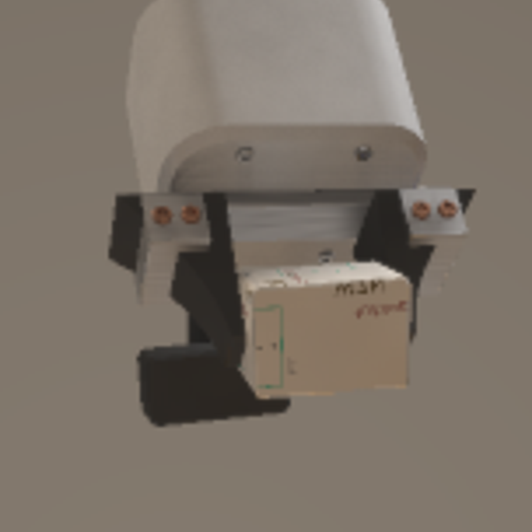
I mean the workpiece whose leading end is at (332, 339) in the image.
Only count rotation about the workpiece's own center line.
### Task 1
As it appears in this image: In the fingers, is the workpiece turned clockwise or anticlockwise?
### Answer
anticlockwise
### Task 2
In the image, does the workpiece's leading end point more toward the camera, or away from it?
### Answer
toward
